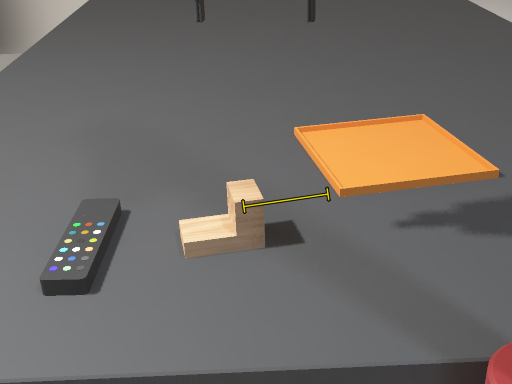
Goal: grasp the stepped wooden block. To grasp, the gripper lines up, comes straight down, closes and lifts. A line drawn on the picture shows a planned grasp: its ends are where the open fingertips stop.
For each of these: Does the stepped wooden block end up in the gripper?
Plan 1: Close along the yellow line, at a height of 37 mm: No.
